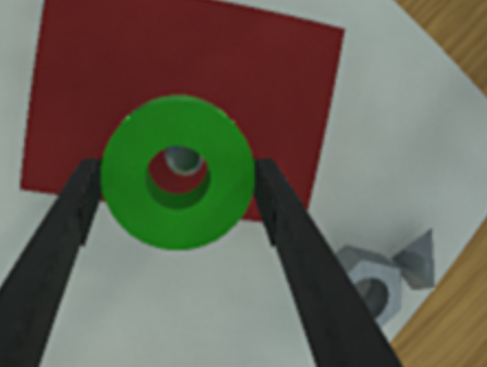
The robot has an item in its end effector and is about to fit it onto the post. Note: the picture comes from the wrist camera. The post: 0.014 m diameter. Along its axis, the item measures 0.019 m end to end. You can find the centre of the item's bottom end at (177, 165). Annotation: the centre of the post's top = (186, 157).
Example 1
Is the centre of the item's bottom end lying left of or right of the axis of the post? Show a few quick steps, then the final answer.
Leading end at (177, 165), post at (186, 157)
Gap along the axis ≈ 5.7 mm
Pushed straight on, it lands at (176, 162)
Its miss has a component of 10.0 px left
Scale that way ≈ 2.73 px/mm
Offset = 10.0 / 2.73 = 3.7 mm
So: left
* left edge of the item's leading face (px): (108, 165)
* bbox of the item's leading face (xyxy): [108, 95, 247, 231]
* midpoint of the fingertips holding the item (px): (177, 173)
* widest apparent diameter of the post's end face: 27 px
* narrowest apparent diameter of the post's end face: 26 px
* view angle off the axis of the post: 13 deg
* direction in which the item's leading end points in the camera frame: [0.00, -0.24, 0.97]
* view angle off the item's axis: 12 deg
